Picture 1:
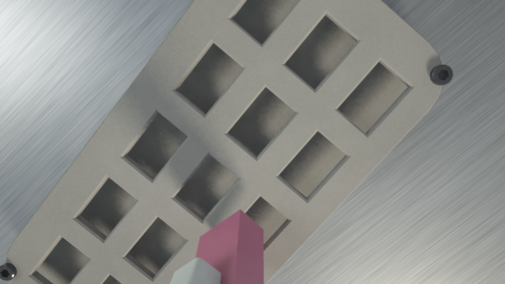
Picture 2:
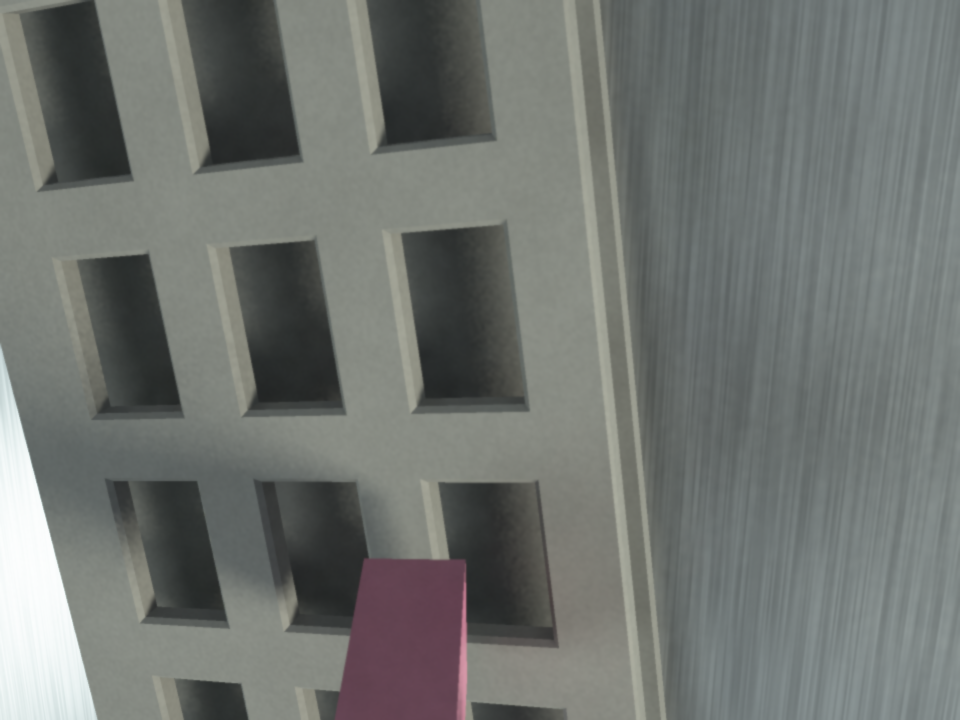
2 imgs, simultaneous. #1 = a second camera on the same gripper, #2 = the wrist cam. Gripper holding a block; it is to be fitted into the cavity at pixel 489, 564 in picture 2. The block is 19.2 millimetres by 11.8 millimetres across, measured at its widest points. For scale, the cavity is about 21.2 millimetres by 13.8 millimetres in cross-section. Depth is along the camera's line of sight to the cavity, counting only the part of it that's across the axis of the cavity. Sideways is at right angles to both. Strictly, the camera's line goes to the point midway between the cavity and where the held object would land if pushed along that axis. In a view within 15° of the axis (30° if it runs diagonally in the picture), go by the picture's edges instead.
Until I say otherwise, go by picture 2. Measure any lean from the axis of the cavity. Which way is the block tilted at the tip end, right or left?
Left
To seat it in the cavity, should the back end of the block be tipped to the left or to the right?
left
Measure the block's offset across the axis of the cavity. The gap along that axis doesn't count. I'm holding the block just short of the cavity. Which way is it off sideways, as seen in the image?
Left.
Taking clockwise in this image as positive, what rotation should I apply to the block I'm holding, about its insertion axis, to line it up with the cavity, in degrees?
-9.6°
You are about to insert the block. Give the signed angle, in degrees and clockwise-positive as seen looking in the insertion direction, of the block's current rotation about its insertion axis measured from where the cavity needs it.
+9.6°
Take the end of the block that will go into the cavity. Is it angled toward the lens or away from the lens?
Toward the lens
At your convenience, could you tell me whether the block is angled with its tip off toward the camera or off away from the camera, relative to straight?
Toward
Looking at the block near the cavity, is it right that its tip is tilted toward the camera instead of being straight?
Yes
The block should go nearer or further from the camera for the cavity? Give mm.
Nearer, 7.5 mm.
